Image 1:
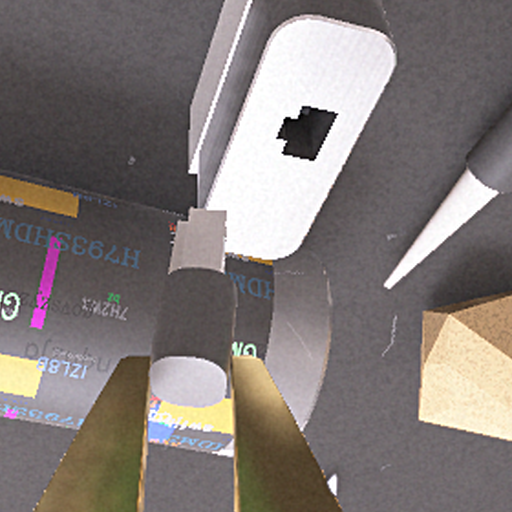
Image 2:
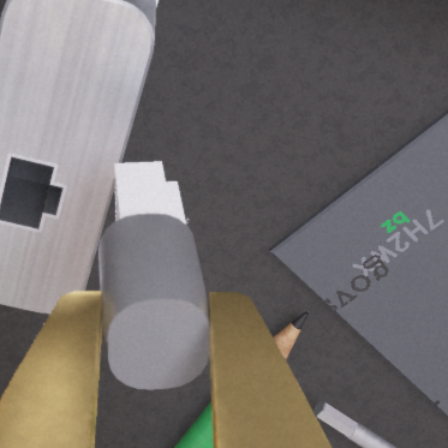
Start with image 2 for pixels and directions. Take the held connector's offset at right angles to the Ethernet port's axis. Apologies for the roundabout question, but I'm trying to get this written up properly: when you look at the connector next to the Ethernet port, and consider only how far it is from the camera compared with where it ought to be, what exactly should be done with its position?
Move it farther from the camera
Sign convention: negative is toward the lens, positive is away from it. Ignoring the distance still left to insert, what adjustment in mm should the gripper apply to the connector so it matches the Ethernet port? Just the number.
12
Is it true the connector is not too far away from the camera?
Yes
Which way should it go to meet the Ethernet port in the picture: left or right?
Left
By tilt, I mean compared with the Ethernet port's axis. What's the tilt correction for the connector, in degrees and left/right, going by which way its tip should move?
6° right
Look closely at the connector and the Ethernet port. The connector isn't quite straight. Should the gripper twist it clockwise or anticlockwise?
clockwise
